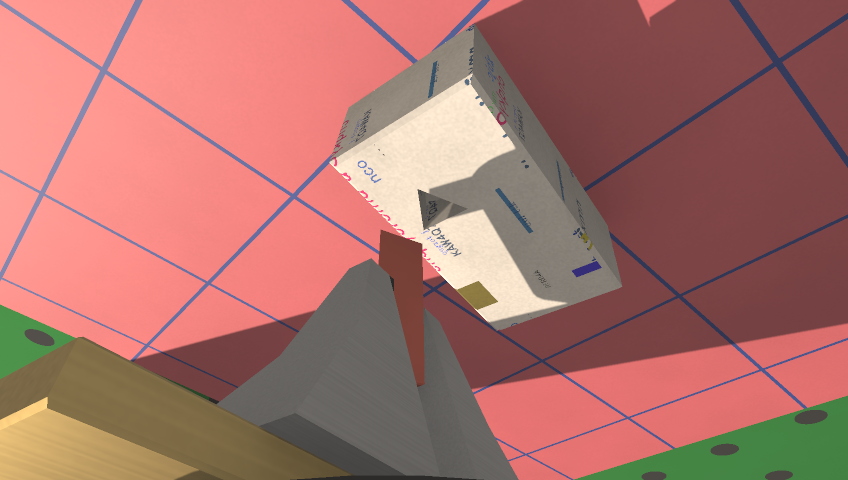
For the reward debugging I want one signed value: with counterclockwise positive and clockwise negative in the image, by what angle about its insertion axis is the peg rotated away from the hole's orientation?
-4°
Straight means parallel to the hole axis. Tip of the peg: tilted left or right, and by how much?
Left by 6°
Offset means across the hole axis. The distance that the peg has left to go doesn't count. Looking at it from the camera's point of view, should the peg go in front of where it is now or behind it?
front
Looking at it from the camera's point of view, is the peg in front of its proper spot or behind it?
behind
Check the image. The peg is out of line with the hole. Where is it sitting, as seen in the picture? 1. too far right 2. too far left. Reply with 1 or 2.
2
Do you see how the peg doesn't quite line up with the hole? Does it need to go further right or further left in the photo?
It needs to go further right.
